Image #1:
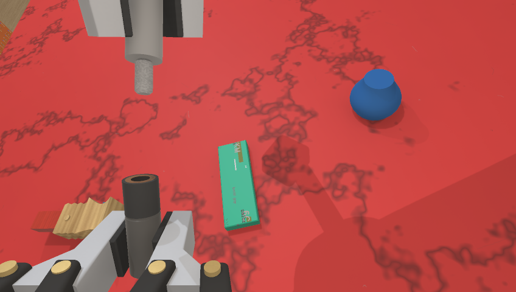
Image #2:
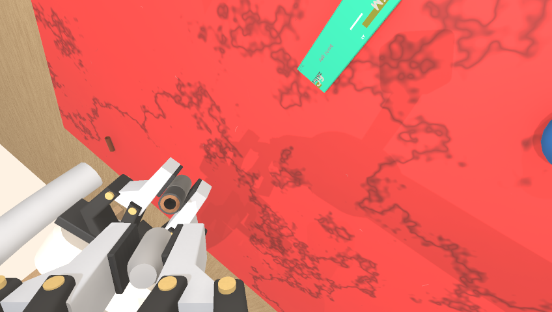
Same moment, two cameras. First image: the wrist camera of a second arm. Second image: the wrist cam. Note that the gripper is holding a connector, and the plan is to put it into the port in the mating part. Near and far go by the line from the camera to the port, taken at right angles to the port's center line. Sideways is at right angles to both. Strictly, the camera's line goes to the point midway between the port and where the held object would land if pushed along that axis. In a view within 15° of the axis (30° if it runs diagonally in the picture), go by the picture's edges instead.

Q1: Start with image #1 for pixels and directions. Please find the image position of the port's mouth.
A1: [140, 178]
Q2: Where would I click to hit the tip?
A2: [143, 93]
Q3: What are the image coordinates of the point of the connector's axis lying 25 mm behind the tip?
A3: [144, 17]
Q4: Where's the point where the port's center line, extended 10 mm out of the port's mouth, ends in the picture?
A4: [138, 150]
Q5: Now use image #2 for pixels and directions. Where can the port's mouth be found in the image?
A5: [170, 203]
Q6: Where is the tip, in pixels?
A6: [161, 233]
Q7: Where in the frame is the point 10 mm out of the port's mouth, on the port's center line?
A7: [165, 211]
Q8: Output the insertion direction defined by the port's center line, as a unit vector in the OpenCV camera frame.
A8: [-0.12, -0.22, 0.97]
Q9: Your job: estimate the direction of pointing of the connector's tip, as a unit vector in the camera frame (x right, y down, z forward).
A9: [-0.25, -0.03, 0.97]
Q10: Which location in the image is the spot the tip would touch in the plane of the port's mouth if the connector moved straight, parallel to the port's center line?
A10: [174, 207]
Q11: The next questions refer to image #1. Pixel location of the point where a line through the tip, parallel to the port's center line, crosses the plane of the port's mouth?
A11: [149, 179]
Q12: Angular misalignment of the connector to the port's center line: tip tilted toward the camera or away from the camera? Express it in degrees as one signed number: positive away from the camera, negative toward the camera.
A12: -12
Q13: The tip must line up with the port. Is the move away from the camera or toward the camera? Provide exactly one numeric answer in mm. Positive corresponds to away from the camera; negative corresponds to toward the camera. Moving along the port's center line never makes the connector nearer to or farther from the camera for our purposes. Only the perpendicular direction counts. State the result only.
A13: 1.5
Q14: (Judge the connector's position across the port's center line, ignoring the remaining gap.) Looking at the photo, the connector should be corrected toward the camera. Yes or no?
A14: No
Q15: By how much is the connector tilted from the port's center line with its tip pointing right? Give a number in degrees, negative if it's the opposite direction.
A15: -4
